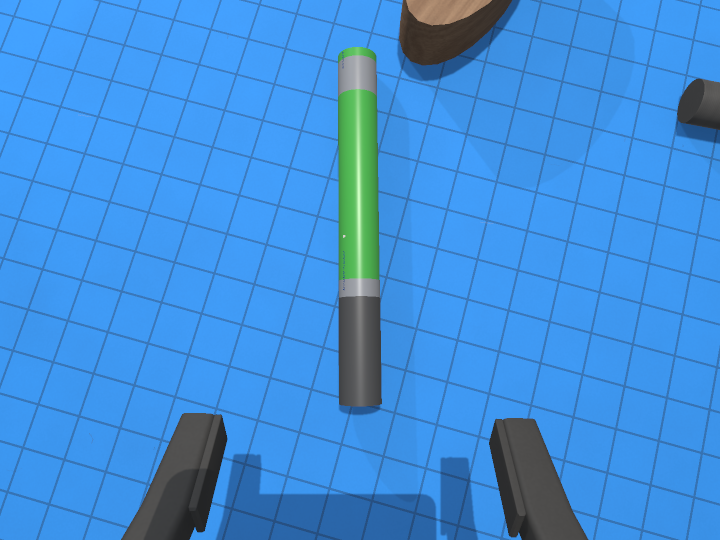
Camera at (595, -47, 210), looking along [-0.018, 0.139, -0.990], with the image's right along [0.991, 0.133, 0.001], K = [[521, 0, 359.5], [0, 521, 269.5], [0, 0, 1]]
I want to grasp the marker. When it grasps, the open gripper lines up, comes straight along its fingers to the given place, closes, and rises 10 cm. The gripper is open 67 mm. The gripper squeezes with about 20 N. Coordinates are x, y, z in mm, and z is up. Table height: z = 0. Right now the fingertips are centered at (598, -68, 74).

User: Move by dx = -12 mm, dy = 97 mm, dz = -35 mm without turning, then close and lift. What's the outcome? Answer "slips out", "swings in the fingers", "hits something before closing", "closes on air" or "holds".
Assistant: closes on air

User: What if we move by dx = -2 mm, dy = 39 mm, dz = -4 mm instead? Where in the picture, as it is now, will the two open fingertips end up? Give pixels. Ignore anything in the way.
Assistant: (244, 275) and (492, 279)

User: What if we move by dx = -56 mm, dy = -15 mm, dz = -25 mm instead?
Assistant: (53, 437) and (278, 441)
